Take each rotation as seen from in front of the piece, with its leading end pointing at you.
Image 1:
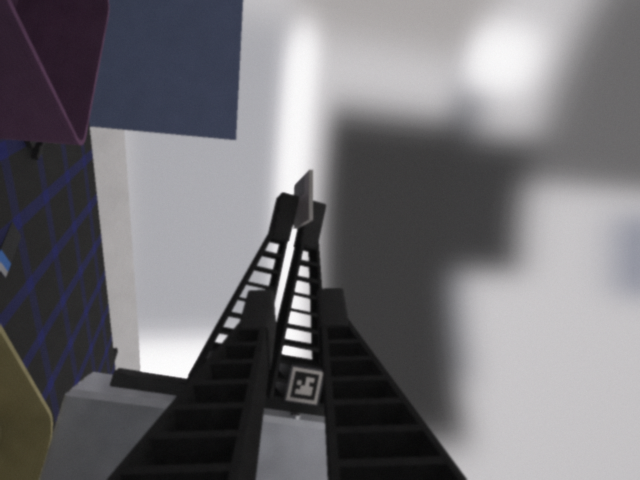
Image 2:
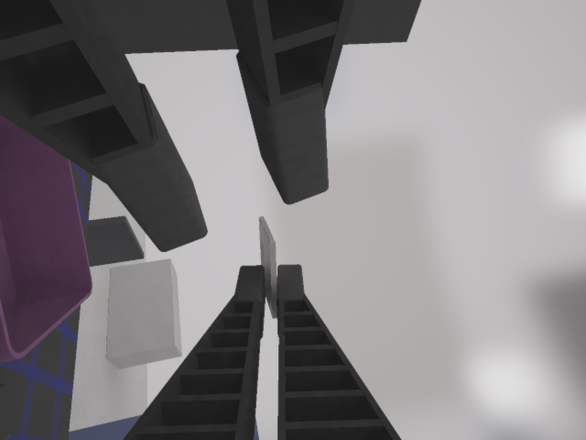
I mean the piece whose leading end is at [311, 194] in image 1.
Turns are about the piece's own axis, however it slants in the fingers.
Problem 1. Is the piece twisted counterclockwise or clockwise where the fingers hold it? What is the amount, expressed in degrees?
Counterclockwise, 12.2°
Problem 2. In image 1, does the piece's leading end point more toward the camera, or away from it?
Toward
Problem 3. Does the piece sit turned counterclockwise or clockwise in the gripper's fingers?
Counterclockwise
